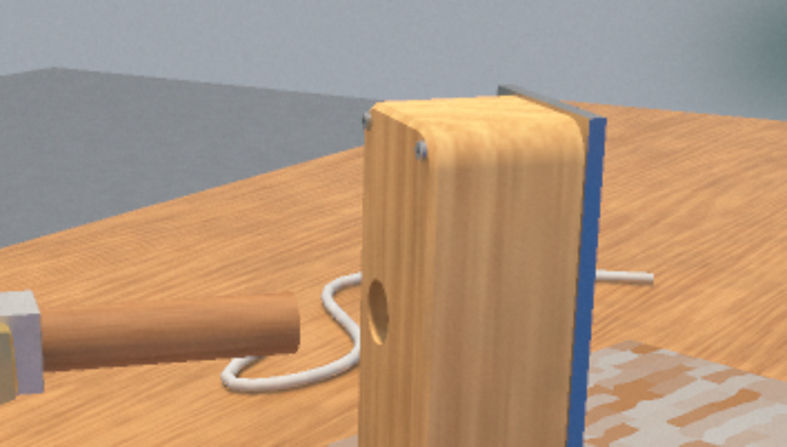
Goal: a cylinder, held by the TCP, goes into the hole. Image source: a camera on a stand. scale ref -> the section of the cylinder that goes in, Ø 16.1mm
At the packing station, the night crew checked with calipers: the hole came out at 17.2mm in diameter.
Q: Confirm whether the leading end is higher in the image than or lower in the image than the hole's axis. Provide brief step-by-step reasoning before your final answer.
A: Leading end at [292, 322], hole at [377, 311]
Gap along the axis ≈ 22.3 mm
Pushed straight in, it lands at [375, 316]
Its miss has a component of 4.2 px down in the image
Scale that way ≈ 3.86 px/mm
Offset = 4.2 / 3.86 = 1.1 mm
So: lower

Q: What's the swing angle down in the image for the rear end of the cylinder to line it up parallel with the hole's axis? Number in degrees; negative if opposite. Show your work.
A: Leading end at [292, 322]
50 mm back along its center line: [99, 336]
If it were straight, that would be at [99, 336]
The difference has a component of 0.4 px up in the image
At about 3.98 px/mm, that's 0.4 / 3.98 = 0.1 mm
Its rear end leans asin(0.1 / 50) = 0° that way
So: 0

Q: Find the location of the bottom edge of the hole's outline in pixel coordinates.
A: [380, 345]

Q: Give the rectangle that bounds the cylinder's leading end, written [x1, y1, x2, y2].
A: [284, 291, 300, 353]

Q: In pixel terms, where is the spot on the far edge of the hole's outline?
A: [368, 312]

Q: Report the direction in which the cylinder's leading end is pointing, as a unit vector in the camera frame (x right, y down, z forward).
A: [0.98, -0.07, 0.17]

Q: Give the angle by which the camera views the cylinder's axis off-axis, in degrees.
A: 76
